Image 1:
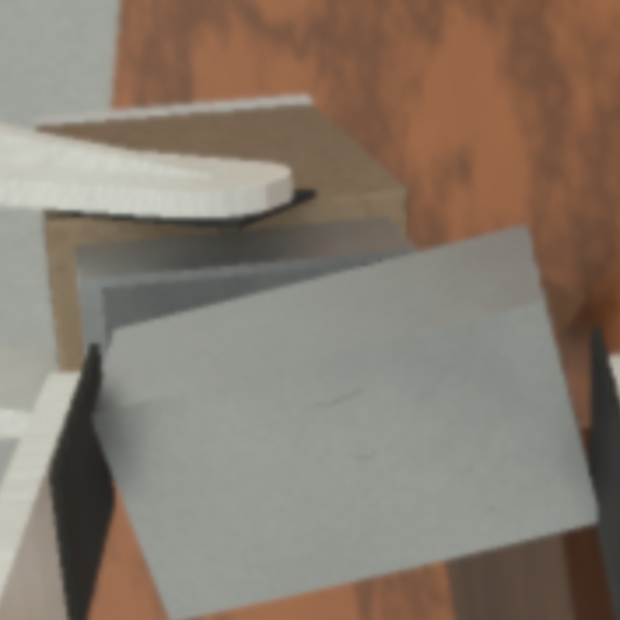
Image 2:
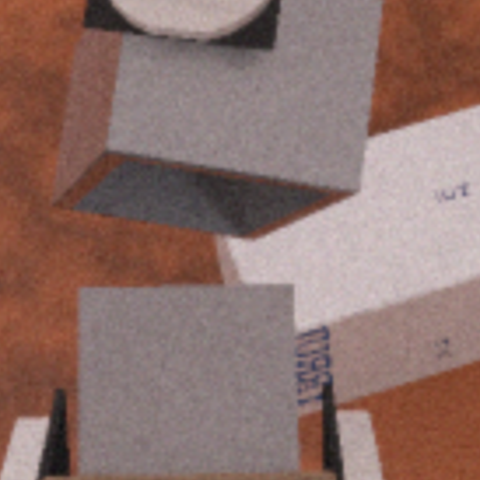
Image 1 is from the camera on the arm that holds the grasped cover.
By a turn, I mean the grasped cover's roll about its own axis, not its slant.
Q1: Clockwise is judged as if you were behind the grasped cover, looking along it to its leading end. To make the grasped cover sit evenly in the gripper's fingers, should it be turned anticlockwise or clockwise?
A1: Clockwise
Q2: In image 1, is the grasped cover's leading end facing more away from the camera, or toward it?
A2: Away
